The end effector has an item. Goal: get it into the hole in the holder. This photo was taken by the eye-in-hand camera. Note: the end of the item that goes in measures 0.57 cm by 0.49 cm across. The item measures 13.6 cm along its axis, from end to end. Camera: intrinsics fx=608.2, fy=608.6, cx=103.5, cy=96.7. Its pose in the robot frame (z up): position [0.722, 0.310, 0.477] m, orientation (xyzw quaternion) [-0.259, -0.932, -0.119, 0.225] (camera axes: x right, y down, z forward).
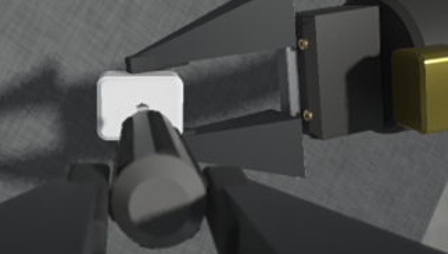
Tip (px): (143, 113)
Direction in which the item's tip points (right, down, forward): [0.05, -0.08, 1.00]
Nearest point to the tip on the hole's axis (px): (143, 122)
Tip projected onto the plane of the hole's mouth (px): (141, 102)
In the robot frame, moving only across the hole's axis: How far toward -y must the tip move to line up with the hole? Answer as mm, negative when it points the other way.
-3
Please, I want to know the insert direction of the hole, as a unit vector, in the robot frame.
[-0.47, 0.22, -0.86]
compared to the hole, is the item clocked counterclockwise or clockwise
clockwise
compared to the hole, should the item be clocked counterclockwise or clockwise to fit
counterclockwise
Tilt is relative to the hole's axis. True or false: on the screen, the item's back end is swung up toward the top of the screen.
True
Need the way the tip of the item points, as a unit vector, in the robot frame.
[-0.44, 0.29, -0.85]
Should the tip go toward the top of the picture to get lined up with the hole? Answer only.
No
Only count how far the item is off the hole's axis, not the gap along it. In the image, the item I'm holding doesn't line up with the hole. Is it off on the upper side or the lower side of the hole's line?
upper
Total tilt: 4°
